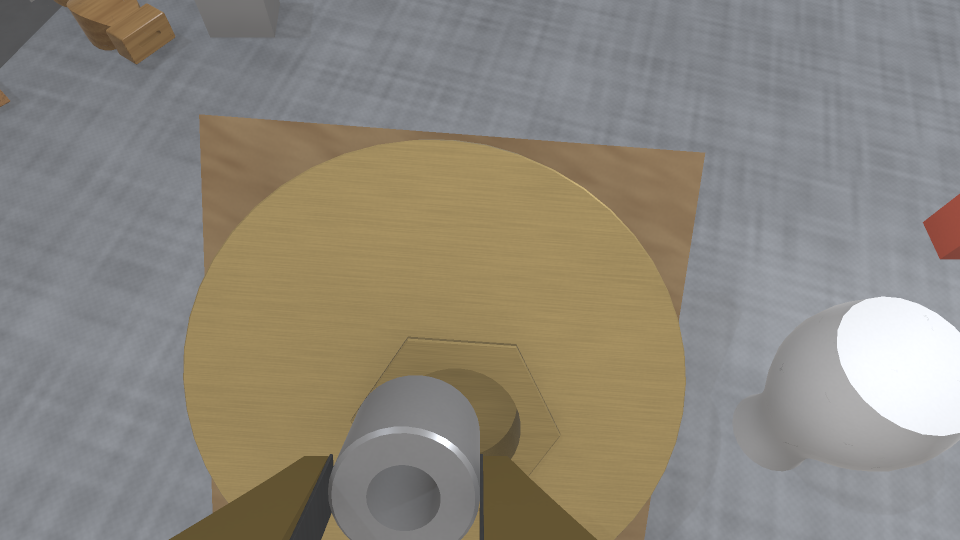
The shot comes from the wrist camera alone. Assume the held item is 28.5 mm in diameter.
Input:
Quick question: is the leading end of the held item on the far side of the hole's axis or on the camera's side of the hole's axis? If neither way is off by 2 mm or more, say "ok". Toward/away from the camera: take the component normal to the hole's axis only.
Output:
camera's side

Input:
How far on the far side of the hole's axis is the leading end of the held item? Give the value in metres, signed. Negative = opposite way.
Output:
-0.0034

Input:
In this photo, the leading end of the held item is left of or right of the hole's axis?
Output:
left

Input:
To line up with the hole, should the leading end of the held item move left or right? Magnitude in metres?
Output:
right, 0.0089 m
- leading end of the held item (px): [417, 433]
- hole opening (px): [455, 429]
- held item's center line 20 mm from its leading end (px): [406, 485]
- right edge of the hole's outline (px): [519, 437]
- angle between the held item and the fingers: 0 deg
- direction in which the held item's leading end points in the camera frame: [0.00, -0.23, 0.97]
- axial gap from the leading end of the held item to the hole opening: 0.0109 m
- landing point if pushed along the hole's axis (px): [421, 411]
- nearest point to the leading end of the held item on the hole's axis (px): [453, 452]
